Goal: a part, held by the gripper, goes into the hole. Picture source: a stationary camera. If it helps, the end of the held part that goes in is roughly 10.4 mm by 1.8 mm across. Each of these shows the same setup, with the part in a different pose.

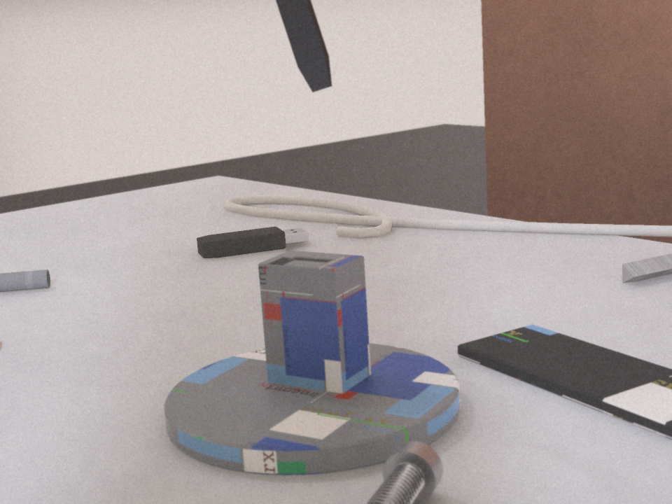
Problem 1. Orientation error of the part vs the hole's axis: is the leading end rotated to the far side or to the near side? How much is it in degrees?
4° to the near side

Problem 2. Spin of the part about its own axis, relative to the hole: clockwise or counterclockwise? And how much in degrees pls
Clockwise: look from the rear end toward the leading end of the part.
6° clockwise
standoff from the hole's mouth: 0.0456 m

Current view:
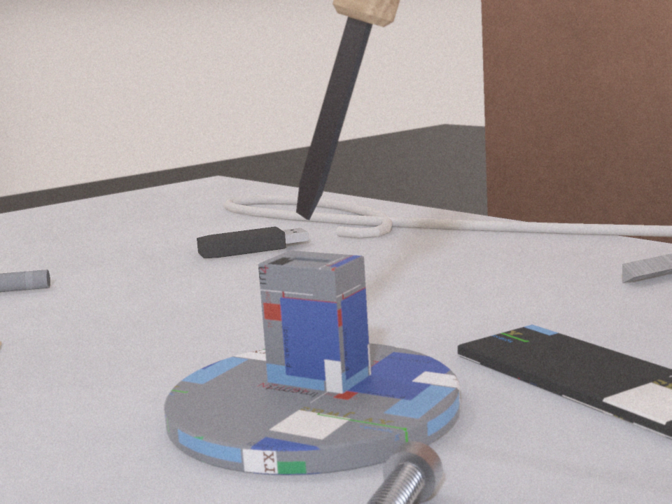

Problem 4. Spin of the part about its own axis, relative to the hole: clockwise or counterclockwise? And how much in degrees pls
30° clockwise
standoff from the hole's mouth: 0.0127 m

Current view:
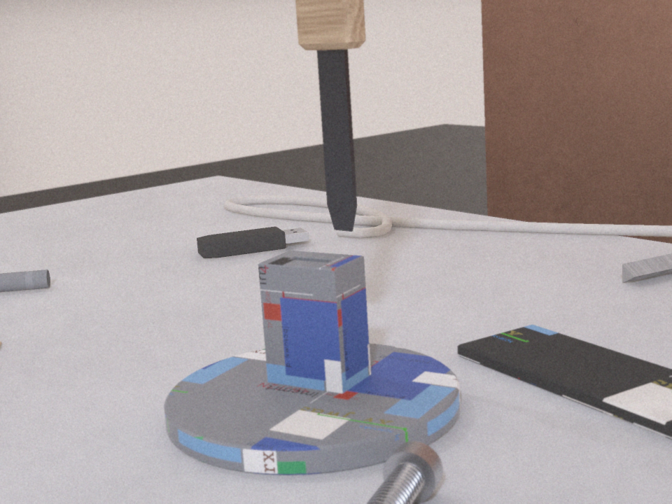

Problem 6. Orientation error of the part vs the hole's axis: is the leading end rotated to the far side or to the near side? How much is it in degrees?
0°

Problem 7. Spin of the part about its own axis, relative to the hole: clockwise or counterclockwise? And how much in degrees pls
9° clockwise
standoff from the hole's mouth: 0.0012 m

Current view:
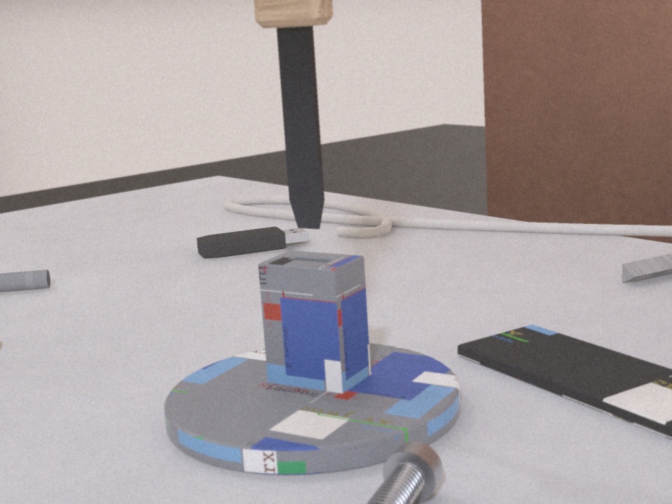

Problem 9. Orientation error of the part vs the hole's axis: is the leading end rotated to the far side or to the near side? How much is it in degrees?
0°

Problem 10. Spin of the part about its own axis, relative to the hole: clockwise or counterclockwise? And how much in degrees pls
0°
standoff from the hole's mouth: 0.0088 m

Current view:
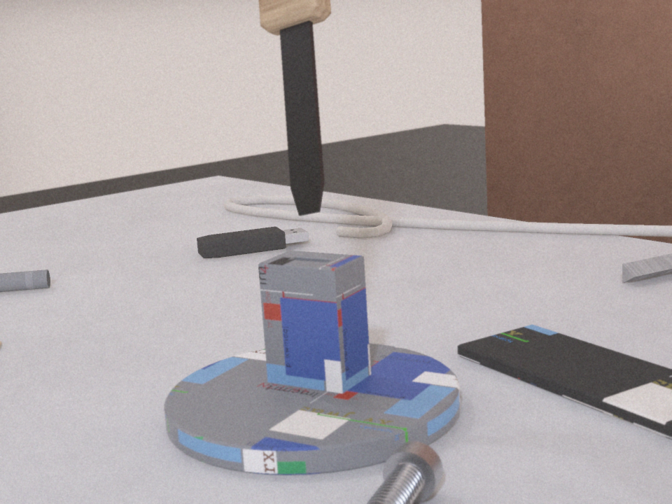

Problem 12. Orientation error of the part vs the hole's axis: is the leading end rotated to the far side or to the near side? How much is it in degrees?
22° to the near side

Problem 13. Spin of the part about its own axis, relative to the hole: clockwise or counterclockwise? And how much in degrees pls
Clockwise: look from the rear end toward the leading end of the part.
2° clockwise
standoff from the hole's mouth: 0.0125 m
